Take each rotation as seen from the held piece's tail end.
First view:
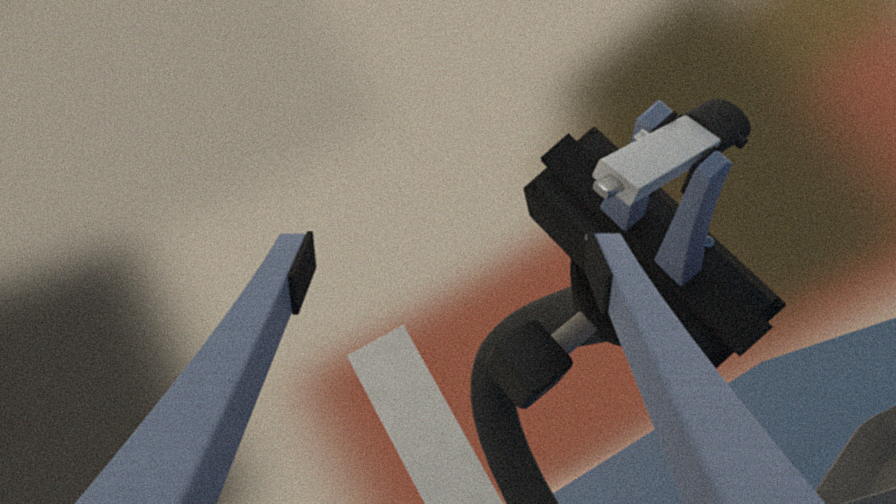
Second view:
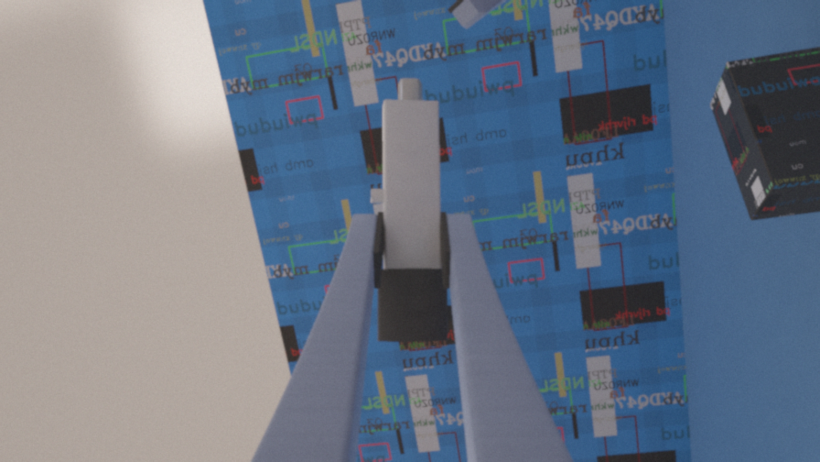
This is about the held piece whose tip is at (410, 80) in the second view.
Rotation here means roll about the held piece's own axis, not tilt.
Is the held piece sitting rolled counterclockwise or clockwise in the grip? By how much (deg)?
clockwise, 7°
